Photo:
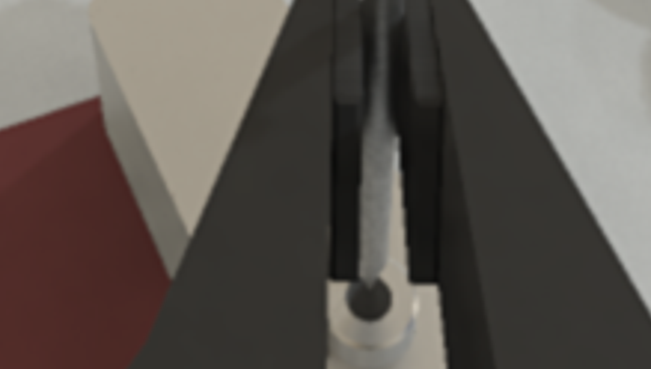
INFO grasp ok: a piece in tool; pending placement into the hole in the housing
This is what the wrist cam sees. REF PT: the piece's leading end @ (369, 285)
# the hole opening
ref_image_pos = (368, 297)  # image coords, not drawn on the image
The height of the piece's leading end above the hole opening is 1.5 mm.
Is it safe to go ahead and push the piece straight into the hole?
Yes. It's lined up and straight, so slide it straight in.

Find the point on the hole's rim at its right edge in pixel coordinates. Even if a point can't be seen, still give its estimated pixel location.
(392, 300)

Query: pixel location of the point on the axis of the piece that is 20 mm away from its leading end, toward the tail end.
(374, 174)

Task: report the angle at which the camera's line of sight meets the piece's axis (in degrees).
29

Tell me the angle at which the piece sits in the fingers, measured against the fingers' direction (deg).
69

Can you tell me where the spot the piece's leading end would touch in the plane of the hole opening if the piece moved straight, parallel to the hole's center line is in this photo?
(369, 293)

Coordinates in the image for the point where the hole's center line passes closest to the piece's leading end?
(369, 290)

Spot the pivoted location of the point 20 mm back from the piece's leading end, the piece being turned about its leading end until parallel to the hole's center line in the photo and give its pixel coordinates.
(374, 174)

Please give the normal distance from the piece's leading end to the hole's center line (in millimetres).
0.5

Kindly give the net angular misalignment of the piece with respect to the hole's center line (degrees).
0
